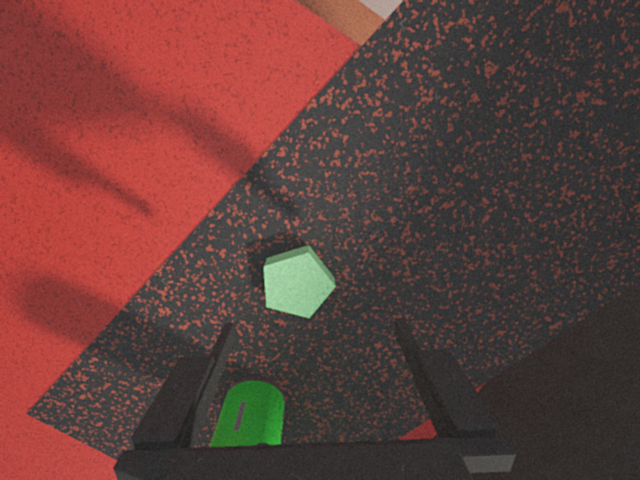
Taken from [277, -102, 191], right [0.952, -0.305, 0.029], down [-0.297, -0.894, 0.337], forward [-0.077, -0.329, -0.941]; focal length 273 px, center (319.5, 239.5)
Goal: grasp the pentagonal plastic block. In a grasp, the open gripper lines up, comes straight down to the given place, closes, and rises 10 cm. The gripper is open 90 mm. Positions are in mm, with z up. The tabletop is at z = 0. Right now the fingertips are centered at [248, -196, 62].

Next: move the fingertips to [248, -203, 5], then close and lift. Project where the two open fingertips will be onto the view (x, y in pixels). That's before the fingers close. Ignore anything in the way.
[258, 288] and [374, 285]

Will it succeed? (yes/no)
yes
